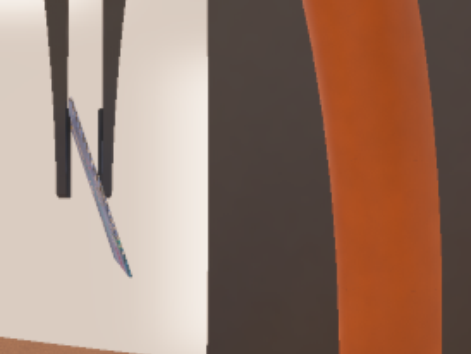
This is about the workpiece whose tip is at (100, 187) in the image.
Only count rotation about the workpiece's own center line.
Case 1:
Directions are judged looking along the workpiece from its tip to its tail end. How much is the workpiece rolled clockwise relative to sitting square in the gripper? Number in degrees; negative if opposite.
-18.8
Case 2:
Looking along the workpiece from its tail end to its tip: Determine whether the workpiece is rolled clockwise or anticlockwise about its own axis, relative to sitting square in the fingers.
Clockwise
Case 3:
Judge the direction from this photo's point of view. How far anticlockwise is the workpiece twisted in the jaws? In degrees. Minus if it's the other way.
18.8
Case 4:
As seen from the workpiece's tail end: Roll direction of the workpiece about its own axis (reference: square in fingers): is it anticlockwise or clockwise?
Clockwise
